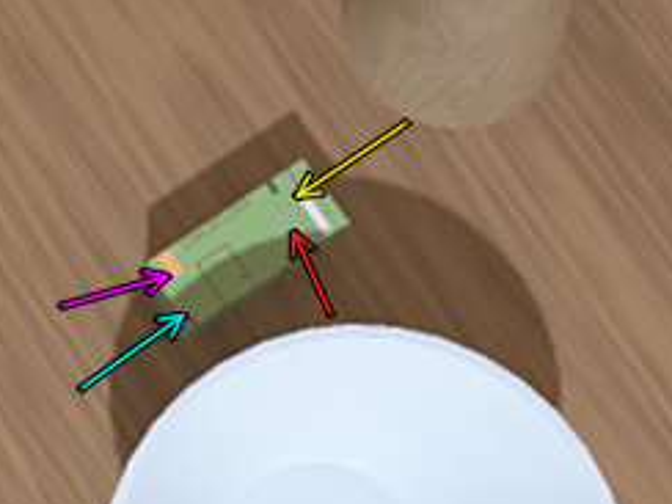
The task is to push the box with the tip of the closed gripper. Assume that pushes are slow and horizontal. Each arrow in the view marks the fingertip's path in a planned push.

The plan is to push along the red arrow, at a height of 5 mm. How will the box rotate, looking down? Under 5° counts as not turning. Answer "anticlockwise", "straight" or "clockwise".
anticlockwise
